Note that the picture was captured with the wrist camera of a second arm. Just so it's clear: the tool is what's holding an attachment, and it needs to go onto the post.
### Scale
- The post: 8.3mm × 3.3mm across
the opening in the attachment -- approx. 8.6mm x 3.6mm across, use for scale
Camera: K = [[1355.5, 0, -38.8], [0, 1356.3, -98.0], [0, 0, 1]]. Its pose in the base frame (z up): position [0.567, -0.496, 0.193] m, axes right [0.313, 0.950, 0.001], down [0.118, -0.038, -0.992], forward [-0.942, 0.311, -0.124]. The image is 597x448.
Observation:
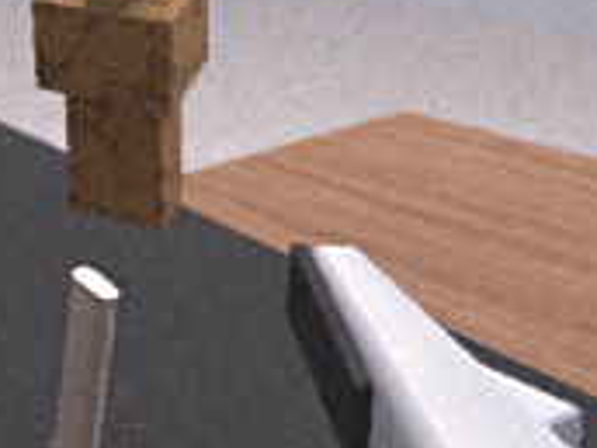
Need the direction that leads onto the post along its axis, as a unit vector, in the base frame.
[-0.16, -0.04, -0.99]
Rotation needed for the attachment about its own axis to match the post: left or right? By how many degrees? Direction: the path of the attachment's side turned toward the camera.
left, 33 degrees
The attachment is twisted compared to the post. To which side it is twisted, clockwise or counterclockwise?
Counterclockwise
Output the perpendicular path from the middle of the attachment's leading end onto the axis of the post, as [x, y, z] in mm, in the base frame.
[1.3, -3.9, -0.1]
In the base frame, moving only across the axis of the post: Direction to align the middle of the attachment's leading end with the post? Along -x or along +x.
+x
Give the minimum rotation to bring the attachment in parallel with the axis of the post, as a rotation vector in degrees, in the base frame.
[-11, -6, 2]
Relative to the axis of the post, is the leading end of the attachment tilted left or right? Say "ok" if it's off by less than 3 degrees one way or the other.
right
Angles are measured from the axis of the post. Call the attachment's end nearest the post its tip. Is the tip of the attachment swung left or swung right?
It's swung right.
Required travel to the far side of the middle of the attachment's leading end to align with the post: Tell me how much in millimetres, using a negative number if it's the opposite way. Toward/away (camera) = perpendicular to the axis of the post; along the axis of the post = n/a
-3.0
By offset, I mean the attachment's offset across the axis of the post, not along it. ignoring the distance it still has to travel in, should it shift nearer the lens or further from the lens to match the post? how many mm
nearer the lens, 3.0 mm
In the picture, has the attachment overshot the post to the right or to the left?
It has overshot to the right.
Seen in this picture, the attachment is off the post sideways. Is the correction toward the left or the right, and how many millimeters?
Toward the left, 2.9 mm
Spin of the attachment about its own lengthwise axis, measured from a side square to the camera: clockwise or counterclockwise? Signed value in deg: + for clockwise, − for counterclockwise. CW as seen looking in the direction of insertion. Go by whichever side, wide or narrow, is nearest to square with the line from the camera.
21
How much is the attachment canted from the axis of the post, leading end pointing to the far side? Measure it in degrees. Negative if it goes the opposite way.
10
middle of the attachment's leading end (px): (126, 202)
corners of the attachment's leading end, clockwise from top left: (91, 174), (183, 194), (162, 232), (68, 209)
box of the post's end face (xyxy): [74, 269, 117, 297]
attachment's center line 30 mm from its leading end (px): (121, 21)
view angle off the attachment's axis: 54 degrees
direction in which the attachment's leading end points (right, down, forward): [0.07, 0.91, 0.40]
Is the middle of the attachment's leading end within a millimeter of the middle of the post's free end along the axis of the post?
no
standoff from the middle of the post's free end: 12.0 mm
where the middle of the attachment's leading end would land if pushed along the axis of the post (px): (116, 276)
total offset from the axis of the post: 4.1 mm
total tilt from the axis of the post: 12 degrees
